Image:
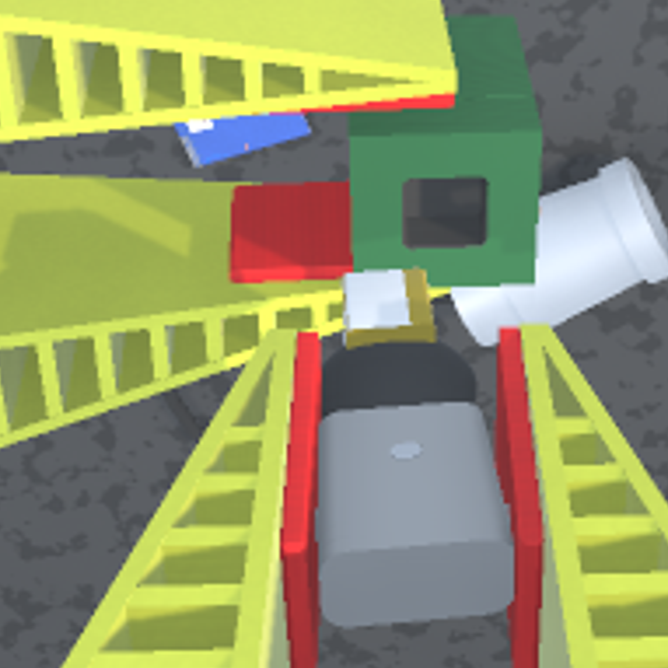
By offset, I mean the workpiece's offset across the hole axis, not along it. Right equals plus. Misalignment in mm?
-6.6 mm
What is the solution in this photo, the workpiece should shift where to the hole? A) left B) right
B
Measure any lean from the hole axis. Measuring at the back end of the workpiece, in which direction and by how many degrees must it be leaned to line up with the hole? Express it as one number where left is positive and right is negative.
+3°
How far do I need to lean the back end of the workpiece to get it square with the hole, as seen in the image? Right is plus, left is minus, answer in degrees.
-3°
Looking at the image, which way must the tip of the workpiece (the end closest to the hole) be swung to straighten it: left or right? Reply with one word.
right
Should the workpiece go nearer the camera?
Yes
